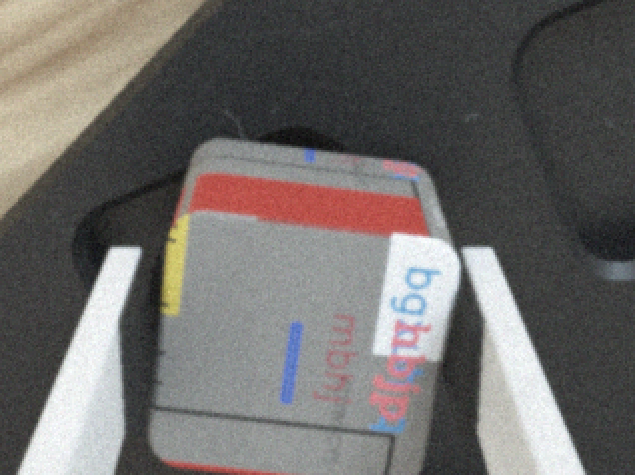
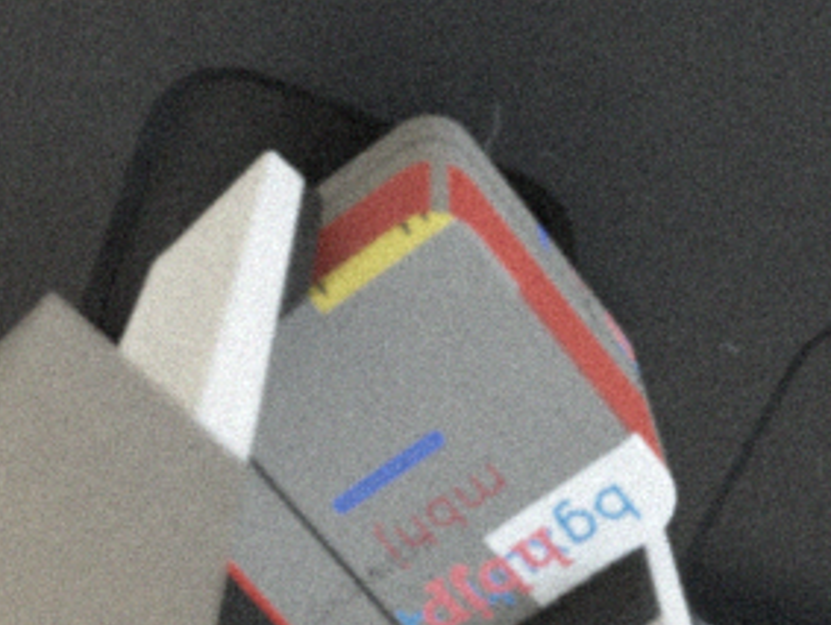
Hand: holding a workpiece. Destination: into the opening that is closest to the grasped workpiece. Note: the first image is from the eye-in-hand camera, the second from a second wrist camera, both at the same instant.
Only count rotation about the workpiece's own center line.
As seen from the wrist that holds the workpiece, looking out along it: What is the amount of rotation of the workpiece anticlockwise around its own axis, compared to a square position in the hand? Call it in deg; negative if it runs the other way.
-8
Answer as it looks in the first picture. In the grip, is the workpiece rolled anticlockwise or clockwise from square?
Clockwise
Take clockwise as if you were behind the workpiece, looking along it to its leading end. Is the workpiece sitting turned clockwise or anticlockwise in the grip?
Clockwise
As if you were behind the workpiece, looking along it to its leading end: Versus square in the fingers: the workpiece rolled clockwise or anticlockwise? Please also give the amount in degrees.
8° clockwise
